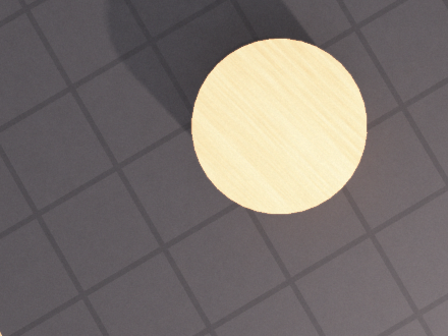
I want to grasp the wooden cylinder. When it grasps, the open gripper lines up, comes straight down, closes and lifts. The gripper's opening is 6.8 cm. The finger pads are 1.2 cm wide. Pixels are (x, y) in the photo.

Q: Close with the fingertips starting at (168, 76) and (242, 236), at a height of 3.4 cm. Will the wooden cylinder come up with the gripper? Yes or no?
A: No
